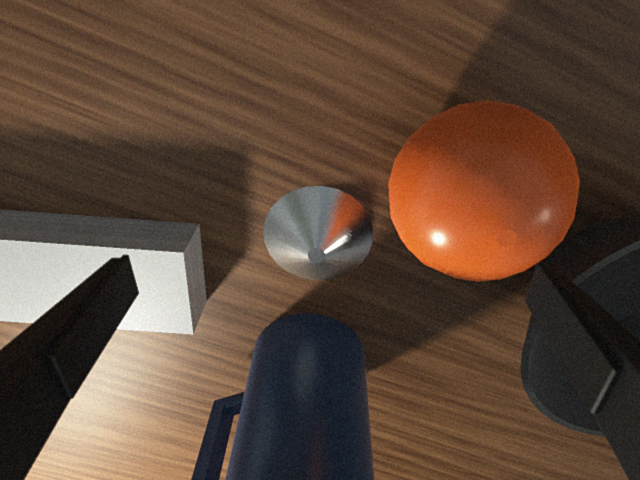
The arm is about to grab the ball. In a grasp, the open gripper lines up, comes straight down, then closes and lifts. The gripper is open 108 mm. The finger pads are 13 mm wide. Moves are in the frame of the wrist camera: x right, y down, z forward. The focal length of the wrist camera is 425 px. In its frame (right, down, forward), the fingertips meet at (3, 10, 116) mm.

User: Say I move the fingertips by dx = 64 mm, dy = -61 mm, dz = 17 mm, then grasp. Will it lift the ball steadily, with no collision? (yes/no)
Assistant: no

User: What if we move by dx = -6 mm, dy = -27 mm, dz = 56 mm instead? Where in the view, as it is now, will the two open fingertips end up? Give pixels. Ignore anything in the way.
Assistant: (178, 196) and (445, 201)

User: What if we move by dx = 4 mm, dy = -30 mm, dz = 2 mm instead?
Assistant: (149, 166) and (539, 171)

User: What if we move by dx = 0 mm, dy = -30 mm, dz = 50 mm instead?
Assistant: (190, 188) and (466, 192)
